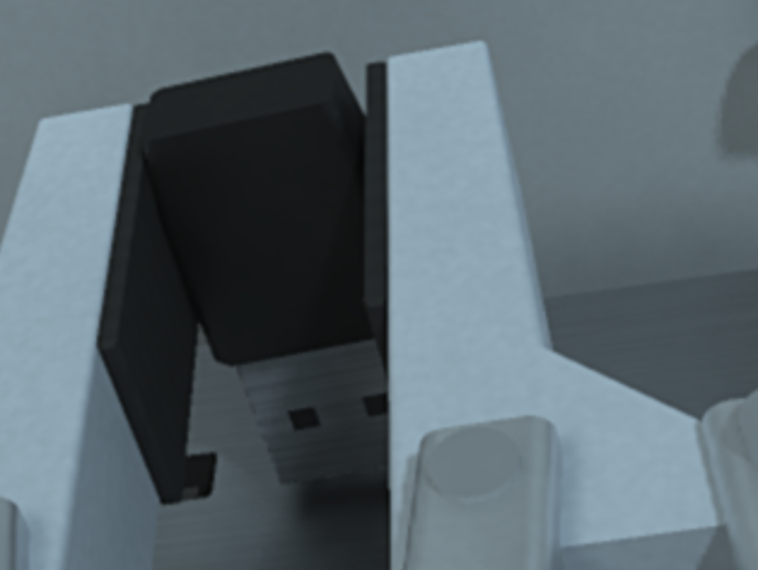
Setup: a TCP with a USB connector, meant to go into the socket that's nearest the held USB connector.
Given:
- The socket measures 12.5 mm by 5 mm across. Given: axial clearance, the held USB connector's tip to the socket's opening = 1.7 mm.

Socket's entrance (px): (132, 484)
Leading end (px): (363, 451)
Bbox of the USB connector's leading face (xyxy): [280, 414, 446, 487]
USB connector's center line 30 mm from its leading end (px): (241, 101)
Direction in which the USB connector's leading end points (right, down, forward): [0.27, 0.82, 0.50]
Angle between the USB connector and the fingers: 95°
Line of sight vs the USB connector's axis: 51°
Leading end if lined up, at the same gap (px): (126, 467)
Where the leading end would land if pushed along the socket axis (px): (368, 469)
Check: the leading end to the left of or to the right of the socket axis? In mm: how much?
Right, 16.5 mm
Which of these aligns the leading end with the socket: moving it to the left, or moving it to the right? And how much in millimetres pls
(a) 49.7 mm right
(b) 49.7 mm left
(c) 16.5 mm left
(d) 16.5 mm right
c
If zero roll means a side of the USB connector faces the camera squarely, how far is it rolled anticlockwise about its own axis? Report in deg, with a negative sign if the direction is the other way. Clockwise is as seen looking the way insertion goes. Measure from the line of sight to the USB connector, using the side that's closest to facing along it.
-14
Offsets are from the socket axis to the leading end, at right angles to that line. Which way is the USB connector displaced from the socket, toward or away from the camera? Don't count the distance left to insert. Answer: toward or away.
toward
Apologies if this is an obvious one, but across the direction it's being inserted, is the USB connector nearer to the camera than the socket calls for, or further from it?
nearer
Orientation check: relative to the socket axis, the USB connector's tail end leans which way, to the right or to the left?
Left
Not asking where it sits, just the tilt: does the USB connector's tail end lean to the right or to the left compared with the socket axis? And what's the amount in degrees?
Left, 3°
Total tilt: 4°
